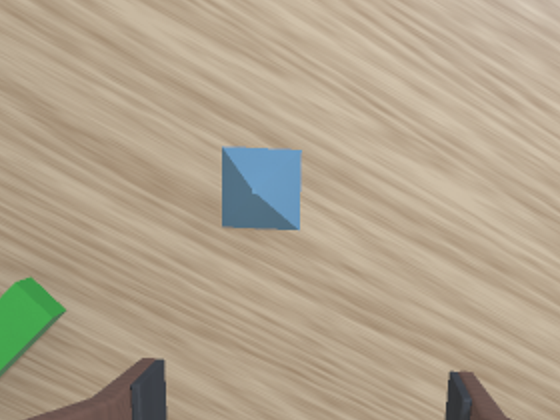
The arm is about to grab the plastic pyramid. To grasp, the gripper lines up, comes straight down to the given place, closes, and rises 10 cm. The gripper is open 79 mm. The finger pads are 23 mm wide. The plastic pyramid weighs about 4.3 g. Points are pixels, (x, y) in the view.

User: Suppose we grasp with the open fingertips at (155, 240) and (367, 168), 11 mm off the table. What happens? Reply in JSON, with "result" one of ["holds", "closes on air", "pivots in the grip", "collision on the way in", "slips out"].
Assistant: {"result": "slips out"}
